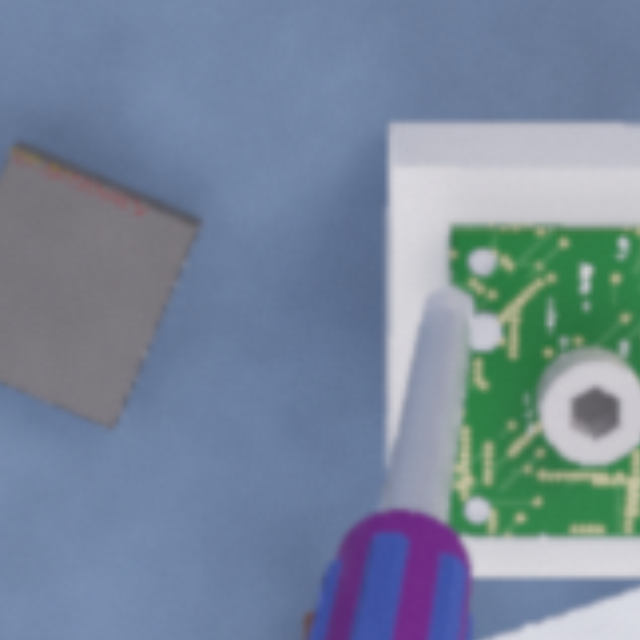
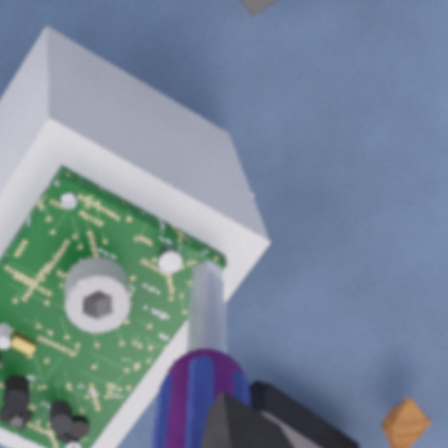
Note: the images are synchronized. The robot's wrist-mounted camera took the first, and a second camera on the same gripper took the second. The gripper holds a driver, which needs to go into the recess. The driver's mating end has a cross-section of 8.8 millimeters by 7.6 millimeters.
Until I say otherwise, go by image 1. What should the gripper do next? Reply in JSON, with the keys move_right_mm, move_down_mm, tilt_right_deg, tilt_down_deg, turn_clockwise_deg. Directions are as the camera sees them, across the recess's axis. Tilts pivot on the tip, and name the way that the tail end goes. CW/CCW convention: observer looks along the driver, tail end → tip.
{"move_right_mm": 24.8, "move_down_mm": 18.6, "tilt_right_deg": 6, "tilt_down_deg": -13, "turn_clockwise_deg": 0}
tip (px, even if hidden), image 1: (449, 308)
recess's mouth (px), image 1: (595, 413)
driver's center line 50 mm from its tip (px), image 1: (423, 455)
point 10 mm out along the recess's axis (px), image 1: (602, 428)
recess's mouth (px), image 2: (98, 305)
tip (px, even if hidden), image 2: (207, 275)
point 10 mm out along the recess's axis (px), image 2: (99, 324)
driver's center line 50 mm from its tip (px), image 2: (206, 339)
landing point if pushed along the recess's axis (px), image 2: (205, 266)
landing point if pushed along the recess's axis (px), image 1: (447, 302)
